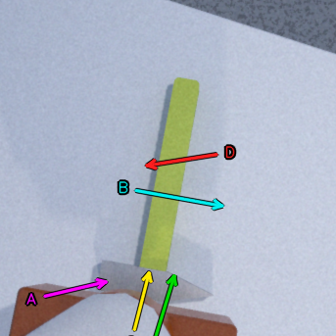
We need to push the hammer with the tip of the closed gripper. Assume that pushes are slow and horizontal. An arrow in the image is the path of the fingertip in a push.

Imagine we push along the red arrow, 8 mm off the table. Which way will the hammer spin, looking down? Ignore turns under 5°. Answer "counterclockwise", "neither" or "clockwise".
counterclockwise
